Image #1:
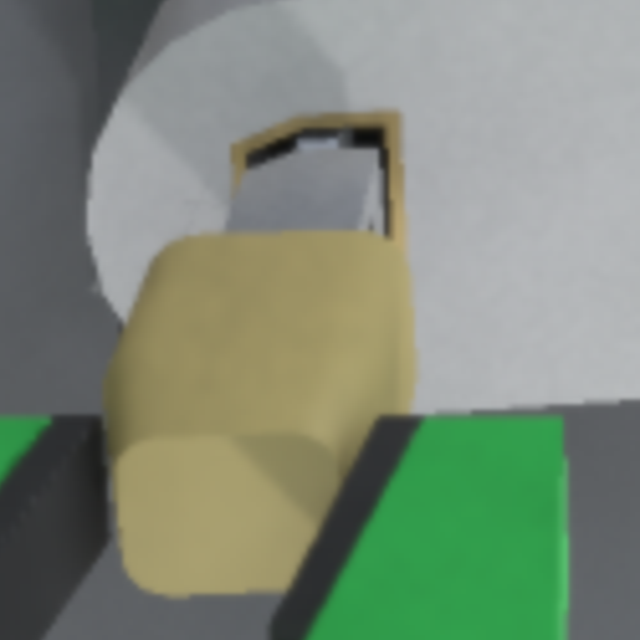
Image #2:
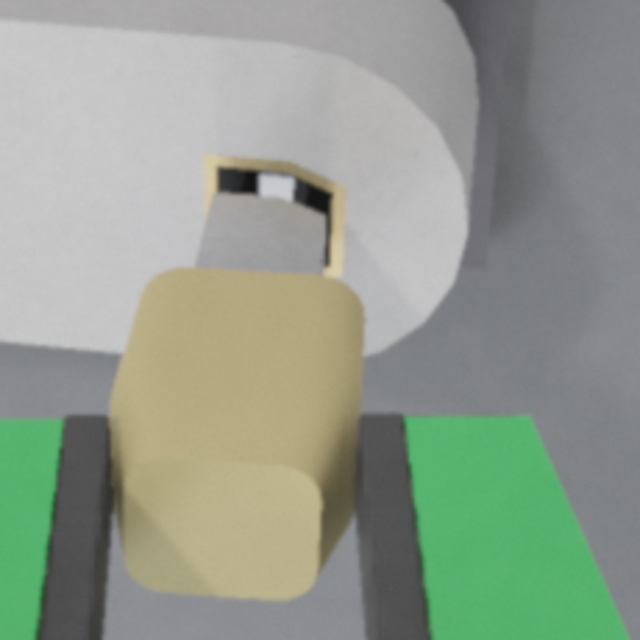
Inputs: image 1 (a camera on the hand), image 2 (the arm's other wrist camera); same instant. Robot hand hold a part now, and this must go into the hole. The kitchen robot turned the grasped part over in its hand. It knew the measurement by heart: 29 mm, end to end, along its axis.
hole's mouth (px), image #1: (320, 198)
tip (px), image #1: (316, 213)
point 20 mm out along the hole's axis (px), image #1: (291, 346)
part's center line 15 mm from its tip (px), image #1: (276, 353)
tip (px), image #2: (268, 250)
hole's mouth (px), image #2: (273, 224)
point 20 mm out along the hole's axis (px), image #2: (222, 420)
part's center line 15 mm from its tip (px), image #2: (247, 376)
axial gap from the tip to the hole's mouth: 0.3 cm
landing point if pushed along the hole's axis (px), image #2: (274, 226)
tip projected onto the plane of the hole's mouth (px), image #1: (319, 195)
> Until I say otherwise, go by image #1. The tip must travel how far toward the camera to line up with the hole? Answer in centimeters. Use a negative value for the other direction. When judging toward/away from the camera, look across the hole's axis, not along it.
0.0
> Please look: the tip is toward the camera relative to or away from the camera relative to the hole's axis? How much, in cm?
0.0 cm
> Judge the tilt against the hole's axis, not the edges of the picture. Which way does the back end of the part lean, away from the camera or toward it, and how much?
Away from the camera, 7 degrees.
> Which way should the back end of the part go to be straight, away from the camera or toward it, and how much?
Toward the camera, 7 degrees.
